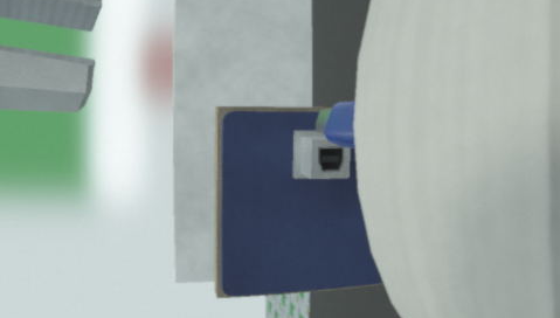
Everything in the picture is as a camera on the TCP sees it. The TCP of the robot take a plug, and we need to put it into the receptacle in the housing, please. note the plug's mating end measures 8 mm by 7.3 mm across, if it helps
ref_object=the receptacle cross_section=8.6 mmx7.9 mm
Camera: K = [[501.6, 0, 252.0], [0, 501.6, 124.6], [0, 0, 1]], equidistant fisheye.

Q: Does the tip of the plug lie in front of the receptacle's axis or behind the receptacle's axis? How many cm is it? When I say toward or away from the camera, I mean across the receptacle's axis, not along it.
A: 0.94 cm in front
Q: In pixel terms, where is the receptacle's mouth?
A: (331, 159)
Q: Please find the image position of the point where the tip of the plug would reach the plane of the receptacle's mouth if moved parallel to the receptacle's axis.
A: (315, 122)
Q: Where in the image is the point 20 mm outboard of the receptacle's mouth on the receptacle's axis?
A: (352, 167)
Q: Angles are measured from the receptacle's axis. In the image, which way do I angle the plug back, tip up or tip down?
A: Tip up
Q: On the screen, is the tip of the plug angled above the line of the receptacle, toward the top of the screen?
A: No
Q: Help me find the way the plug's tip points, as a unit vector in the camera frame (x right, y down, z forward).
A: [-0.26, 0.00, 0.97]
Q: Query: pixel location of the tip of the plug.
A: (326, 124)
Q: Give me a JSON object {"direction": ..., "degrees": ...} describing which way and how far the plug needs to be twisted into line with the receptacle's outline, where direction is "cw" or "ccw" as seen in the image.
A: {"direction": "ccw", "degrees": 21.9}
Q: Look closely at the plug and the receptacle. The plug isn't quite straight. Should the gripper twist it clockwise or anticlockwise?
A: anticlockwise
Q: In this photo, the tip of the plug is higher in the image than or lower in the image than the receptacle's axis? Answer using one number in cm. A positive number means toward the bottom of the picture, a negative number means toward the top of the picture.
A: -1.08
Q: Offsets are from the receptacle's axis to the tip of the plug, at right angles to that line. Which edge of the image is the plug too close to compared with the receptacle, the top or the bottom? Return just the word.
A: top
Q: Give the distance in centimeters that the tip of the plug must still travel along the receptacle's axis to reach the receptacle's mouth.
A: 1.15 cm
